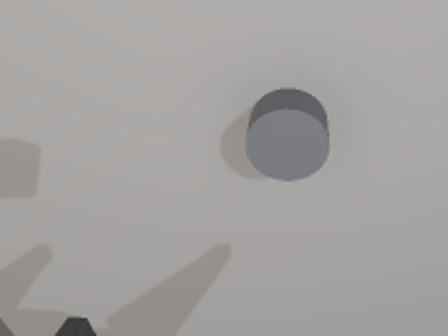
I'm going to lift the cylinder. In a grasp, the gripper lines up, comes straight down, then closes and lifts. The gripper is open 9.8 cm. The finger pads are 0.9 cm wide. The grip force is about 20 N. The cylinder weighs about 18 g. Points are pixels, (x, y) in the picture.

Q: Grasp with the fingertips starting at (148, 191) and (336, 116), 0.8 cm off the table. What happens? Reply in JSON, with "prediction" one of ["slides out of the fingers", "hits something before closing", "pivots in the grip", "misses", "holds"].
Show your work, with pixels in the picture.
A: Way in: clear.
The fingers overlap it by 1.2 cm from their tips.
Width at the pads: 3.5 cm
Once gripped, the pads press on it head-on.
Weight: about 18 g
Center of mass: (288, 134), 0.1 cm horizontally from the middle of where it's gripped
The pads can hold that.
Answer: {"prediction": "holds"}
